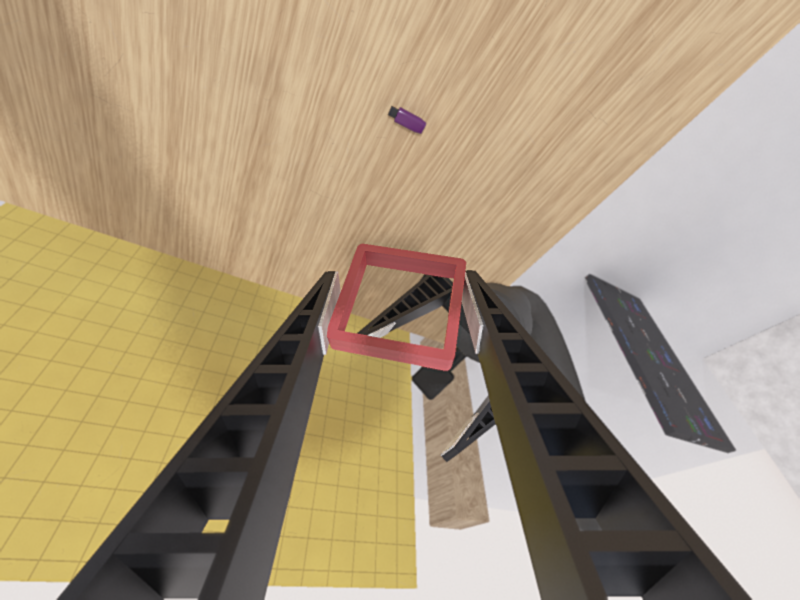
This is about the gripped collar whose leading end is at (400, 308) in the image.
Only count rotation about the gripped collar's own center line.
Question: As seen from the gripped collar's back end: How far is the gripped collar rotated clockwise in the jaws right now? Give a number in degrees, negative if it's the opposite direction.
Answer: +12

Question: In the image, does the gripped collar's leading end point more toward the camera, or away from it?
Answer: away
